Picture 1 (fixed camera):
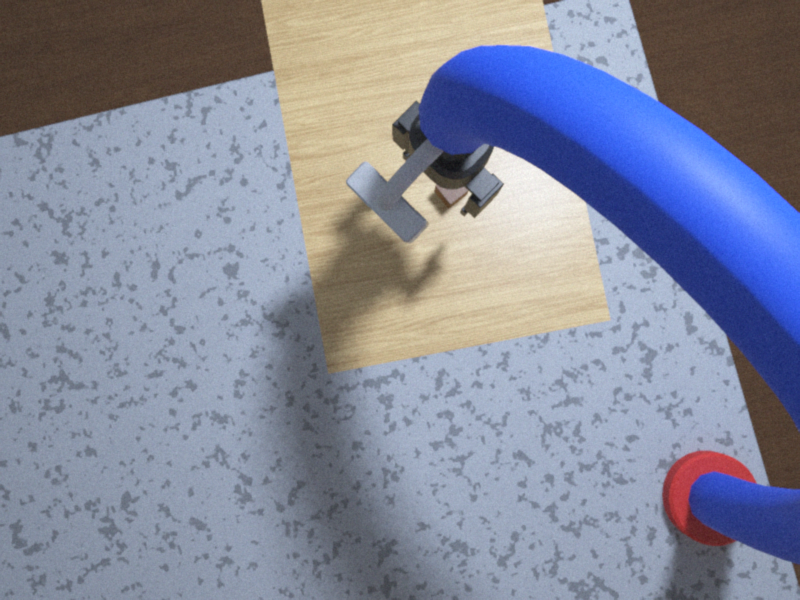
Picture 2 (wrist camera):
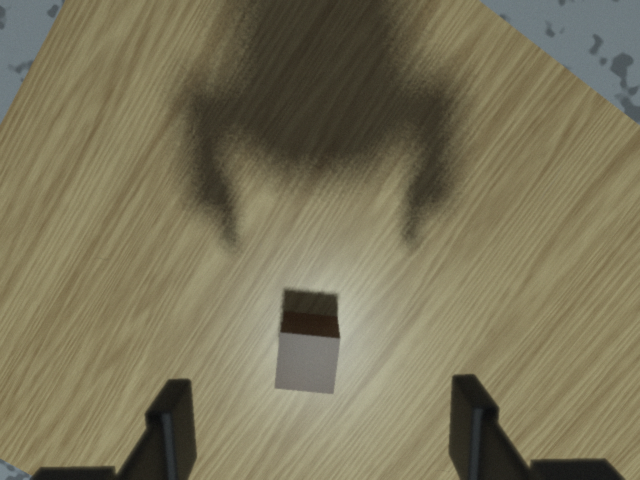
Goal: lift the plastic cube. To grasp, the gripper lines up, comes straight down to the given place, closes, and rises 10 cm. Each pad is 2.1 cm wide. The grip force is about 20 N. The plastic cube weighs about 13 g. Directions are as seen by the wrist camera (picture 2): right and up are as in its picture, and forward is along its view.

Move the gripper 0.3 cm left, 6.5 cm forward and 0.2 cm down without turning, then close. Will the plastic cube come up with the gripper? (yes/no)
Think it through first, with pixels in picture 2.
Open fingertips: (233, 357) and (393, 355)
Their height above the table: 2.0 cm
Way in: clear.
The fingers overlap it by 0.5 cm from their tips.
Width at the pads: 2.5 cm
Once gripped, the pads press on it head-on.
Weight: about 13 g
Center of mass: (307, 350), 0.1 cm horizontally from the middle of where it's gripped
The pads can hold that.
Answer: yes

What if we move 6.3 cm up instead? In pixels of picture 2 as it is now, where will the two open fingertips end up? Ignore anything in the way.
(194, 180) and (449, 176)

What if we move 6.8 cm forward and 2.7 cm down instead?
(242, 414) and (399, 412)

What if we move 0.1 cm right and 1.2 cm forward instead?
(212, 400) and (441, 397)

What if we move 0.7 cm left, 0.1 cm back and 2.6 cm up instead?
(165, 319) and (422, 315)

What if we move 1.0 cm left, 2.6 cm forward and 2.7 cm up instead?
(186, 302) and (393, 299)

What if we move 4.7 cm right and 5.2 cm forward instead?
(356, 361) and (528, 358)

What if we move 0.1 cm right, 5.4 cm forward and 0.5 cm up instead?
(237, 346) and (408, 343)
